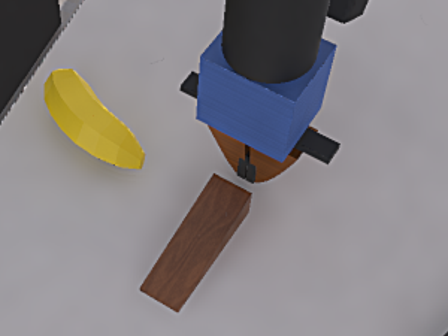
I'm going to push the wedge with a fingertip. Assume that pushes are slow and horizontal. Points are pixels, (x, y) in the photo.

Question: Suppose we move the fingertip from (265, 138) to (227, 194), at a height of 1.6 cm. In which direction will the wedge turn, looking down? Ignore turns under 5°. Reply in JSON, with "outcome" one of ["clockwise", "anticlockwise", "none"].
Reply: {"outcome": "none"}
